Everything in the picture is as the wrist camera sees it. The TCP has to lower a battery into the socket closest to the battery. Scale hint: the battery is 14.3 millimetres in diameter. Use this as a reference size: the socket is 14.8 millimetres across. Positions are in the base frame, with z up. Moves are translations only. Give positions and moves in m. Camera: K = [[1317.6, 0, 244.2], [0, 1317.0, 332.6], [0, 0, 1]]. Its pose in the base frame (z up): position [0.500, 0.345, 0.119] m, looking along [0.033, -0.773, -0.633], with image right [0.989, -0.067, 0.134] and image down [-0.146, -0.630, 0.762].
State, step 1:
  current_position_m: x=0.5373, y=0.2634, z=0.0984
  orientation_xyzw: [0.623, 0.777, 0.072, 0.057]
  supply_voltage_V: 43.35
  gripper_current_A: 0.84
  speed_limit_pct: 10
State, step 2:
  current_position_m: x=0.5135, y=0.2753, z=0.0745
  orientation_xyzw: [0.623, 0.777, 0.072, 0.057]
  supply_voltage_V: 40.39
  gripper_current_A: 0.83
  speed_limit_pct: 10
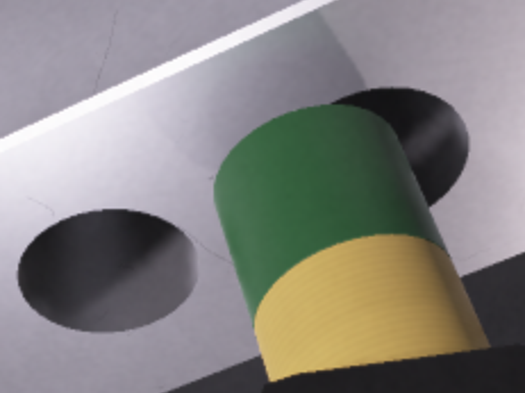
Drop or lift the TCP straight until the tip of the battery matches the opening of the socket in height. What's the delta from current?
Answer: x=0.0000, y=0.0000, z=-0.0028

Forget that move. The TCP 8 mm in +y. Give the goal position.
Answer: x=0.5135, y=0.2833, z=0.0745

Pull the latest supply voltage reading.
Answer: 40.39 V
